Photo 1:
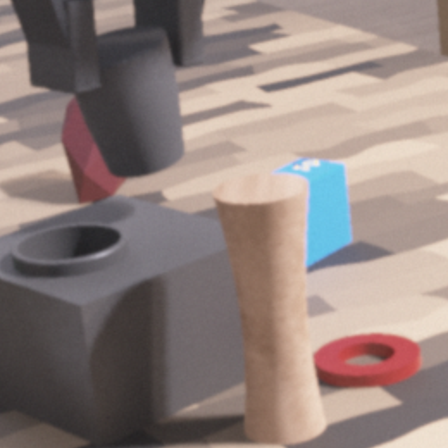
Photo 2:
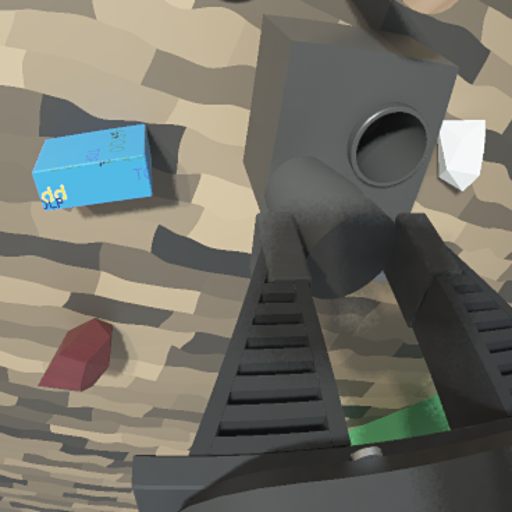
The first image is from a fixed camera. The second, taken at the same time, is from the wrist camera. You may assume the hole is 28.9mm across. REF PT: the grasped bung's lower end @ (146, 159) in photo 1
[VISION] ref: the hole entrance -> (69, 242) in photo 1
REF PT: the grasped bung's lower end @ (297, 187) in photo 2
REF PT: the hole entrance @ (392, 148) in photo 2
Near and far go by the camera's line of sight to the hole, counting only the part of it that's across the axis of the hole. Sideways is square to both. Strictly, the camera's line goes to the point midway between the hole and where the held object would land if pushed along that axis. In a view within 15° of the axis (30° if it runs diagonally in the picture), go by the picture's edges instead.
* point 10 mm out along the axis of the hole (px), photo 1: (64, 207)
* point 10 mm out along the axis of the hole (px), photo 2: (404, 162)
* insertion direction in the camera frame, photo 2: [-0.06, -0.59, 0.80]
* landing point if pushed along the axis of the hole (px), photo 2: (288, 168)
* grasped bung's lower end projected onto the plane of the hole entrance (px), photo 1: (151, 197)
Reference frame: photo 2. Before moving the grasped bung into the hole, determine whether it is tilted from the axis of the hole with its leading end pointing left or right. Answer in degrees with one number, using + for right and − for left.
-7.3
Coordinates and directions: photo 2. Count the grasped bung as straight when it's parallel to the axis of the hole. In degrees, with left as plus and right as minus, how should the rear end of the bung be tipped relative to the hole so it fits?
+7.3°
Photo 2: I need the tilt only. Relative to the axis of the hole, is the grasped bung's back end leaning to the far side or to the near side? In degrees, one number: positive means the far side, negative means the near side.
7.3
